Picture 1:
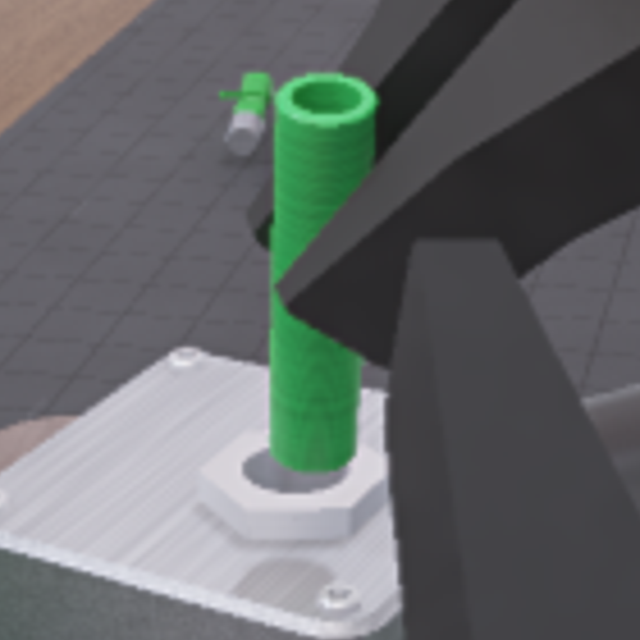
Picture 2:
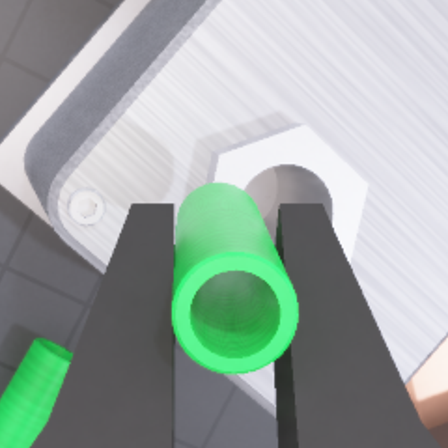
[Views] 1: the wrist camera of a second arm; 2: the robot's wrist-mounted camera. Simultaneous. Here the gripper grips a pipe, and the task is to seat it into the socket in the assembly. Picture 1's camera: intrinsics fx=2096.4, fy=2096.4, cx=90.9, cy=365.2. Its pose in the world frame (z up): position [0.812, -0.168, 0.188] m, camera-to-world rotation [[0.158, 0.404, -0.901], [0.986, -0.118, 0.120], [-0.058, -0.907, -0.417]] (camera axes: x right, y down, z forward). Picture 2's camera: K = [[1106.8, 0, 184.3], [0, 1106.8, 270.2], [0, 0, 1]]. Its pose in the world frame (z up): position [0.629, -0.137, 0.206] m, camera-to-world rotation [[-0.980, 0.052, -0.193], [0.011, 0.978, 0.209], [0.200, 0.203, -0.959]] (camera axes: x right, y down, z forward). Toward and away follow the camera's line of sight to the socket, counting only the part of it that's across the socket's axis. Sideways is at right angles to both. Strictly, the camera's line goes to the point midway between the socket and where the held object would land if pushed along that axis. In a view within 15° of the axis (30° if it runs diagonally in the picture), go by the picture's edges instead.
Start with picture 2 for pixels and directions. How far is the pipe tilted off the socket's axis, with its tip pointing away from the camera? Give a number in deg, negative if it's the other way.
10

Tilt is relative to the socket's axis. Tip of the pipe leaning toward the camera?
No

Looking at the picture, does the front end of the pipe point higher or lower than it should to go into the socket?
higher

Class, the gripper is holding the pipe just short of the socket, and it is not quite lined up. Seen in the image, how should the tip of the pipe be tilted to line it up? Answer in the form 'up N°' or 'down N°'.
down 6°

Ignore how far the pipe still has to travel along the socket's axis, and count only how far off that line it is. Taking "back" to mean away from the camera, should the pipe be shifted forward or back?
back

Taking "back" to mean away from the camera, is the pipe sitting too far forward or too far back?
too far forward
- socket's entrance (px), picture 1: (296,468)
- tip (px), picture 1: (313,445)
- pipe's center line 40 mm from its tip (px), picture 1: (324,150)
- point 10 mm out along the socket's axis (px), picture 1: (294,395)
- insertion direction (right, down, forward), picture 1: [0.06, 0.91, 0.42]
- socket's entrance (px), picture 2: (285,214)
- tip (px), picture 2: (218,224)
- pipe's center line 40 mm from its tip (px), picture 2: (231,297)
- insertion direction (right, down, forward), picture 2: [-0.20, -0.20, 0.96]
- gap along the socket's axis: 8.8 mm
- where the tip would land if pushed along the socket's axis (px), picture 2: (203,213)
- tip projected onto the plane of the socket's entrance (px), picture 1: (314,510)

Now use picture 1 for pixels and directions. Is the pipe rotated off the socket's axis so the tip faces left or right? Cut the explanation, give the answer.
left

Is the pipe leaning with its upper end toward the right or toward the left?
Its upper end is leaning toward the right.
